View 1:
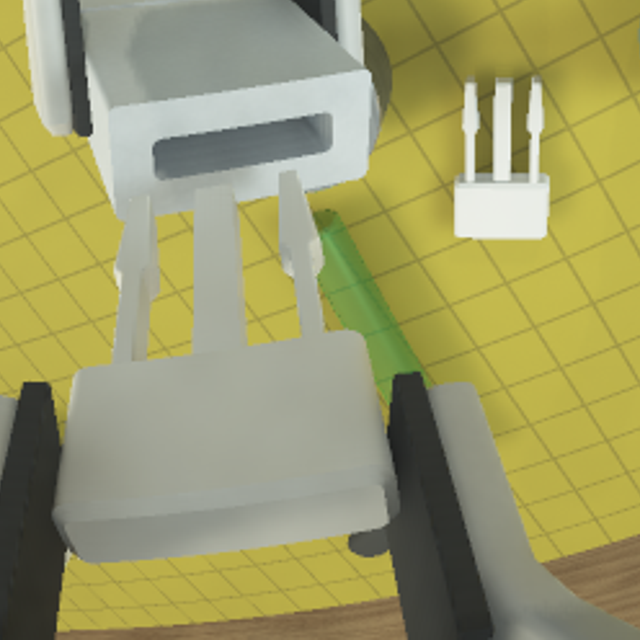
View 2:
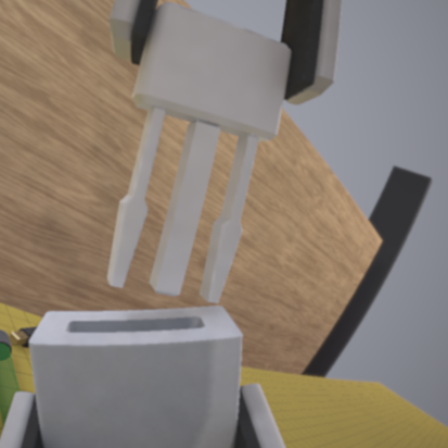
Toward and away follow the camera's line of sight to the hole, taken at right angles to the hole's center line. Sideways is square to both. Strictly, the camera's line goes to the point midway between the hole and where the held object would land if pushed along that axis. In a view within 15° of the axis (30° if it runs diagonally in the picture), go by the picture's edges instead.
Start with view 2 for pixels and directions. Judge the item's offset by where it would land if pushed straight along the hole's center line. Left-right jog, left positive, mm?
4.5 mm
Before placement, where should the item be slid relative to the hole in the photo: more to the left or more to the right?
It should be slid more to the left.
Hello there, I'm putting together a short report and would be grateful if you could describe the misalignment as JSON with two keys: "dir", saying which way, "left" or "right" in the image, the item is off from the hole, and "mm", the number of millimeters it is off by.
{"dir": "right", "mm": 4.5}
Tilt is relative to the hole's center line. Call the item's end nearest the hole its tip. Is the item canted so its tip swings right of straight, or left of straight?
Left
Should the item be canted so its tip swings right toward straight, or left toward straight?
Right
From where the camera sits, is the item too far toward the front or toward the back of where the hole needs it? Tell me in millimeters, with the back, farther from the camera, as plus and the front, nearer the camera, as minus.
+3.7 mm
